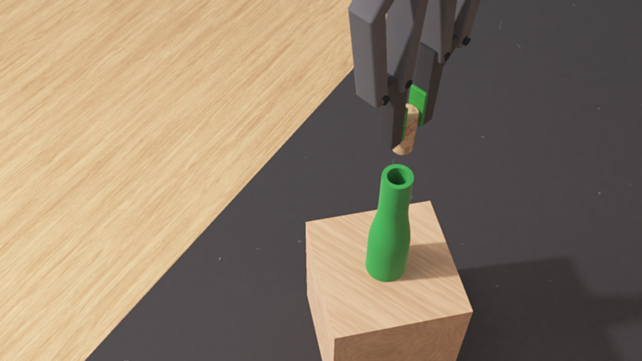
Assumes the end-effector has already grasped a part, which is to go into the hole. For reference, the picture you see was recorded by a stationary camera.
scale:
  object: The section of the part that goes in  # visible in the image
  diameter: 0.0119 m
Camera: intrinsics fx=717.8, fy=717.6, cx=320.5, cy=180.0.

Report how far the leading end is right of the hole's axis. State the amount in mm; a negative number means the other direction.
0
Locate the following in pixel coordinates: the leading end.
(402, 147)
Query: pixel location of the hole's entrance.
(397, 176)
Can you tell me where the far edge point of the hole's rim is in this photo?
(398, 168)
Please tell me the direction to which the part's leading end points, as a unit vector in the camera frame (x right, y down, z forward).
[0.02, 0.63, 0.77]
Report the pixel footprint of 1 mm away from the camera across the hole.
1.4
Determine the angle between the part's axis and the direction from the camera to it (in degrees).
42 degrees
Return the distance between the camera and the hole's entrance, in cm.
39.6 cm
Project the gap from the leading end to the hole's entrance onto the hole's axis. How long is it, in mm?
25 mm
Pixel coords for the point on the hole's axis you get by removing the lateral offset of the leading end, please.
(402, 146)
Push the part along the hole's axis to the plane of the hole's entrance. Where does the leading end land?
(398, 177)
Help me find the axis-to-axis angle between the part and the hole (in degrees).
1 degree
